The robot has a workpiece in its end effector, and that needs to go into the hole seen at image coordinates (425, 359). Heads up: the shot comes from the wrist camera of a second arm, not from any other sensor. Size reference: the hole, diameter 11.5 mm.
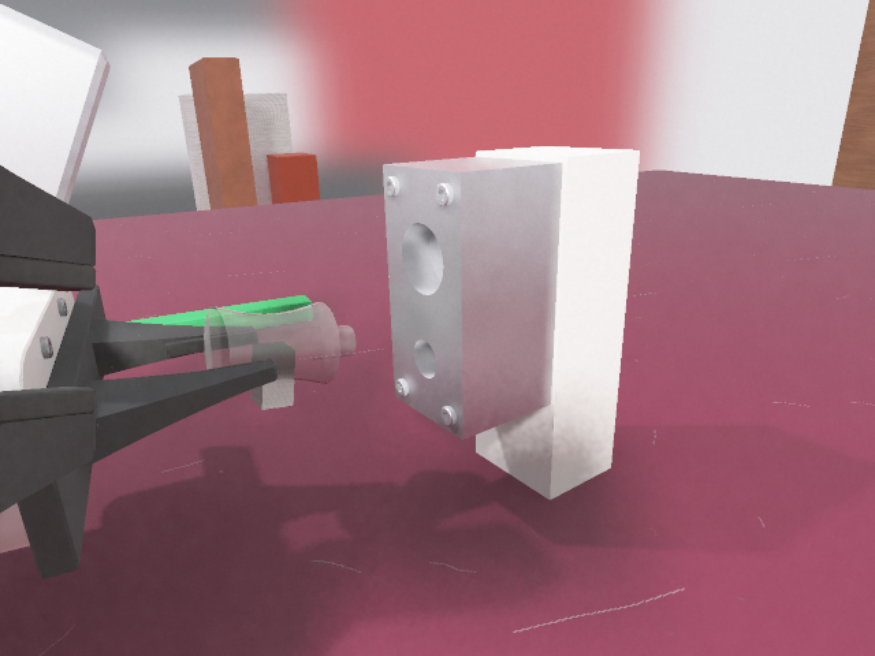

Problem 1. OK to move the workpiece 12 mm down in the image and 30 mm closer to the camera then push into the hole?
No. Tilt the workpiece's back end 9° down in the image and 2° farther from the camera, pivoting on its leading end. Then make that move, and slide it straight in.
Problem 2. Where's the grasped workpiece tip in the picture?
[349, 340]
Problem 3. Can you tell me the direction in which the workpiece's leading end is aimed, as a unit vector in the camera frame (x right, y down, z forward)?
[0.82, -0.07, 0.57]
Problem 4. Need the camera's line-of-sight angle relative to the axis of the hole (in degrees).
59
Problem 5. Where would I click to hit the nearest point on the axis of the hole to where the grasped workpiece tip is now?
[403, 365]
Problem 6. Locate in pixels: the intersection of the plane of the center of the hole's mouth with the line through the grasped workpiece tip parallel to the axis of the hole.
[369, 335]
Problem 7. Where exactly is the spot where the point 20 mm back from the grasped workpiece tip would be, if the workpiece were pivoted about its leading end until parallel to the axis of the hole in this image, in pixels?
[290, 355]
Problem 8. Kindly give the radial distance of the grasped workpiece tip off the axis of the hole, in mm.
32
